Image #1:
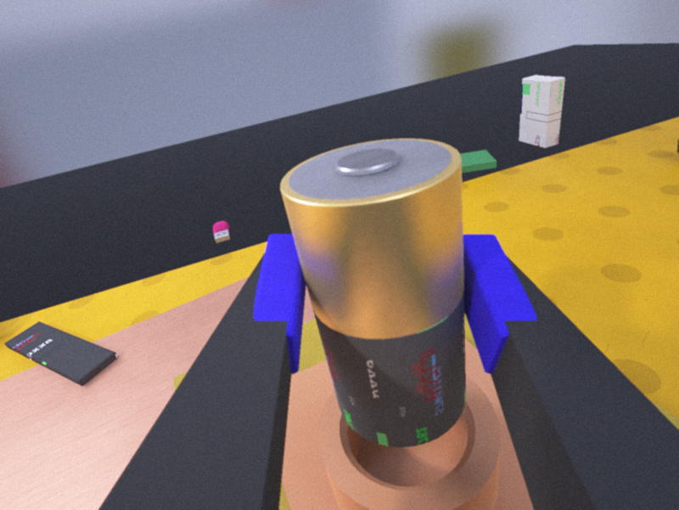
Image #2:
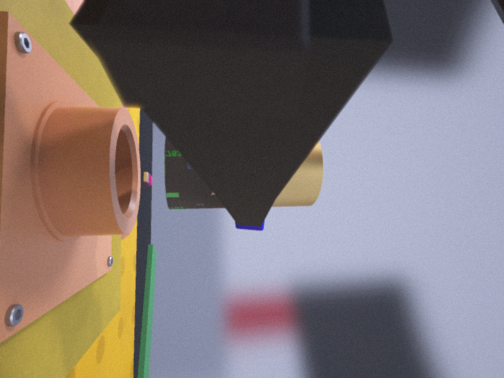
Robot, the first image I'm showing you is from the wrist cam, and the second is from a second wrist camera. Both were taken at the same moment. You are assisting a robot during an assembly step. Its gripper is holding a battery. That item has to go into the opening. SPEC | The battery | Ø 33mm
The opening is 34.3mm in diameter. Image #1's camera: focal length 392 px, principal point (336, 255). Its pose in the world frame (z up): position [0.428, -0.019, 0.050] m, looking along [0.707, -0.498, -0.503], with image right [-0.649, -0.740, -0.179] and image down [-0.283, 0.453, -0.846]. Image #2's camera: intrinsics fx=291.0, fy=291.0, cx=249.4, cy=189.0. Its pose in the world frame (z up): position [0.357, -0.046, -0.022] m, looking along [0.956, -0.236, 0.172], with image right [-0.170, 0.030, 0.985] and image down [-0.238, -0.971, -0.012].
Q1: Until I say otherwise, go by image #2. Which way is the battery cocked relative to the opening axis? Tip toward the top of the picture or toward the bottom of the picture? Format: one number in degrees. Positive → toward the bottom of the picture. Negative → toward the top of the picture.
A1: 0
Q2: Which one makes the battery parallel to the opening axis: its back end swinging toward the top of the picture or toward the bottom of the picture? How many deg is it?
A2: 0 degrees
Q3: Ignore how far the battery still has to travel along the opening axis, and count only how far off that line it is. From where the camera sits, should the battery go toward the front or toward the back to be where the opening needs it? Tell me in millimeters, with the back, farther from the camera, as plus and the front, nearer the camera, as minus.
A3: +1.6 mm
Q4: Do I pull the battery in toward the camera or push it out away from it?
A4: Push it out away from the camera, 1.6 mm.
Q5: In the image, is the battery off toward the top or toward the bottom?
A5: Top
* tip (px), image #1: (399, 389)
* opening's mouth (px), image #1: (404, 421)
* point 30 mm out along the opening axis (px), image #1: (393, 345)
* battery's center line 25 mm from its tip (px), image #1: (389, 315)
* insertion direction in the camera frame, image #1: [0.18, 0.85, 0.50]
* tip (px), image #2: (168, 169)
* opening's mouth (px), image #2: (128, 172)
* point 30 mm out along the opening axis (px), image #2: (202, 171)
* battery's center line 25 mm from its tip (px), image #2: (228, 169)
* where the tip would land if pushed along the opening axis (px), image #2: (127, 169)
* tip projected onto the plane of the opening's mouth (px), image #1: (405, 427)
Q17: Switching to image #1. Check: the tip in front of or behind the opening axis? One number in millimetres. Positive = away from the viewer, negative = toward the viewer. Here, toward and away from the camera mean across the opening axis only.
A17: -1.9
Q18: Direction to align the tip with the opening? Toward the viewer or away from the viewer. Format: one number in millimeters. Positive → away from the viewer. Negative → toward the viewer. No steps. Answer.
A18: 1.9
